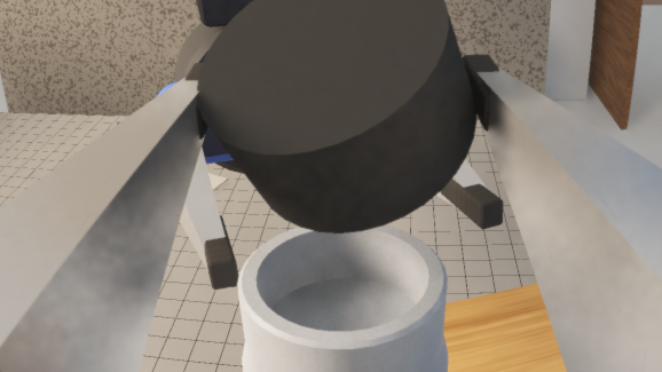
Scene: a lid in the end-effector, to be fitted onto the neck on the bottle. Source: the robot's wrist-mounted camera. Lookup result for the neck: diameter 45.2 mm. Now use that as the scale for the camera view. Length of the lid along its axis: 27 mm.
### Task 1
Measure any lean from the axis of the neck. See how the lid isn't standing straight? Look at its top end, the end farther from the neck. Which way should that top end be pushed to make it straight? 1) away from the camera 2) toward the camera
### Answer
1
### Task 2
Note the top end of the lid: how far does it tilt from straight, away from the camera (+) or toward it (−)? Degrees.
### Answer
-24°
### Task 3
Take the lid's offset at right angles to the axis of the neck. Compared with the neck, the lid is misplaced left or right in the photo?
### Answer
Right
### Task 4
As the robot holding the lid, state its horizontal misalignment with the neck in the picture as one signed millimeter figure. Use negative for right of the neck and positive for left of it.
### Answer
-4.7 mm
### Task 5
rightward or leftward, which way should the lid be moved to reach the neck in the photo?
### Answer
leftward
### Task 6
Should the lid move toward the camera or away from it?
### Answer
toward
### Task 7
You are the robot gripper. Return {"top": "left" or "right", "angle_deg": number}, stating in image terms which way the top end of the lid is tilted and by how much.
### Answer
{"top": "left", "angle_deg": 18}
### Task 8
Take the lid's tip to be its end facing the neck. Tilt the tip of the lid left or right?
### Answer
Left
